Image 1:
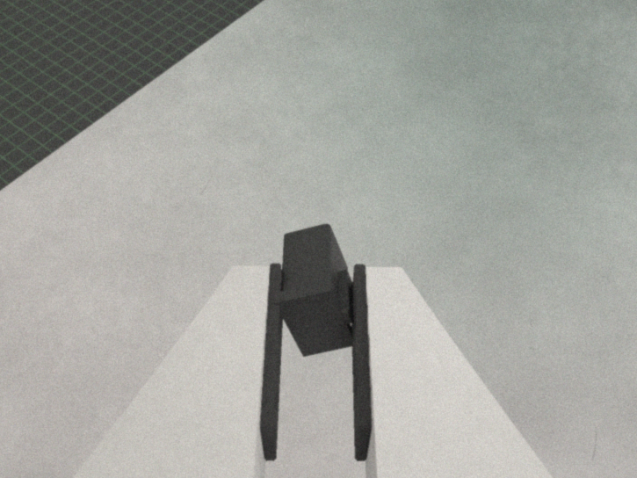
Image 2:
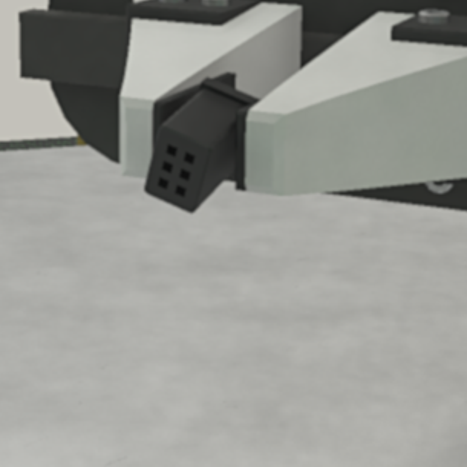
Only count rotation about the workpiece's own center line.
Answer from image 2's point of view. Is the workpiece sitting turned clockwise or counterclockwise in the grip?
clockwise

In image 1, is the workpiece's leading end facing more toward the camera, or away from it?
away

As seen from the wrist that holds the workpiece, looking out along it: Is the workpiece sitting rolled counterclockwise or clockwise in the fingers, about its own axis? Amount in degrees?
counterclockwise, 18°

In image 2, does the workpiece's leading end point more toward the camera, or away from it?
toward
